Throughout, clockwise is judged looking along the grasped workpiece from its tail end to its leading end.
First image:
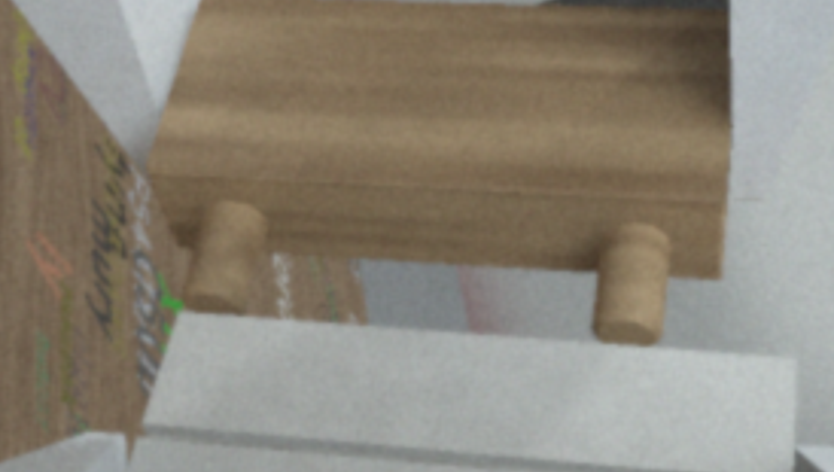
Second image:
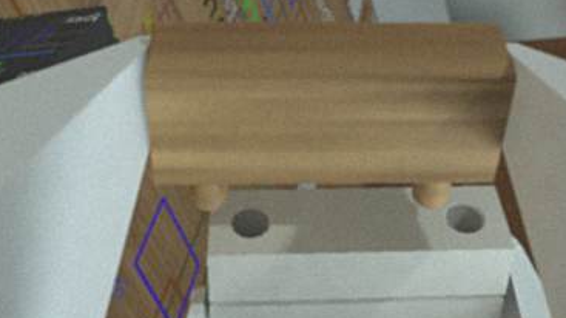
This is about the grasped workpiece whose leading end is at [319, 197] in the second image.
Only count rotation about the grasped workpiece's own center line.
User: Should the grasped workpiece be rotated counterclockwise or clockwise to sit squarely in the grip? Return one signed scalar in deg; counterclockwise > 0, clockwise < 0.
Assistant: -3.1

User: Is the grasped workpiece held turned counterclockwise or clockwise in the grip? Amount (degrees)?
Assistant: Counterclockwise, 3.1 deg
